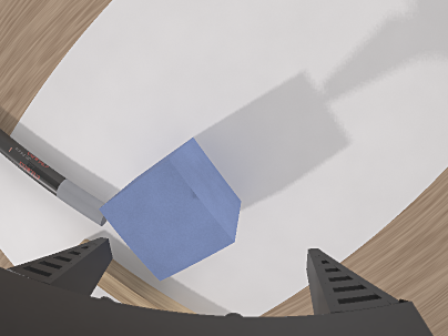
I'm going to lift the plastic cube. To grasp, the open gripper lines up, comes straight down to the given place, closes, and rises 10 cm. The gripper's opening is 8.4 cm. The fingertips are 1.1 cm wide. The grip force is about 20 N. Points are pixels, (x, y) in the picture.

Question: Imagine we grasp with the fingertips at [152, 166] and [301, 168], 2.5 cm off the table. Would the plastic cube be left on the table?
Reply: Yes
